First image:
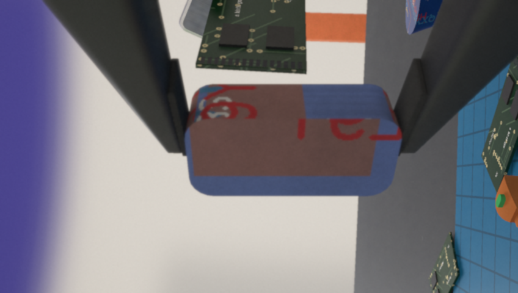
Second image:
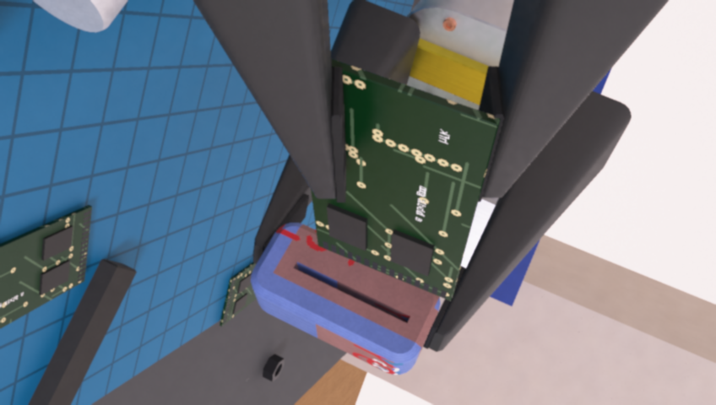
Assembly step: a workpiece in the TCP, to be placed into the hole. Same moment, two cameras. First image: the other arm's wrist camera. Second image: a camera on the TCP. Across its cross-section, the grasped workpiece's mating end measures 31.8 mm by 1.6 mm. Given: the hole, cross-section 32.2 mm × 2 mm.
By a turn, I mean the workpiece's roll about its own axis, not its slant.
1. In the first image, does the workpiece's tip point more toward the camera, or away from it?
Toward
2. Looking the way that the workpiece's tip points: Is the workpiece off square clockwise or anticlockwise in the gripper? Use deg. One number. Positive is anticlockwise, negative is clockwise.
-25
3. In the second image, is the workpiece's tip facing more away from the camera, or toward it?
Away
